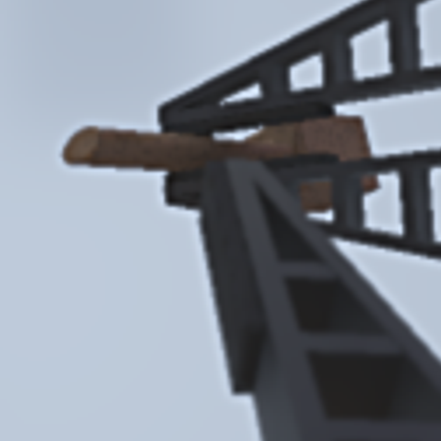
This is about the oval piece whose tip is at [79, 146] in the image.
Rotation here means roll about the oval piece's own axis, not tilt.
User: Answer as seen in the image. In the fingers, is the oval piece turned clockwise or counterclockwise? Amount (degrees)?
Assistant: Counterclockwise, 13.7°
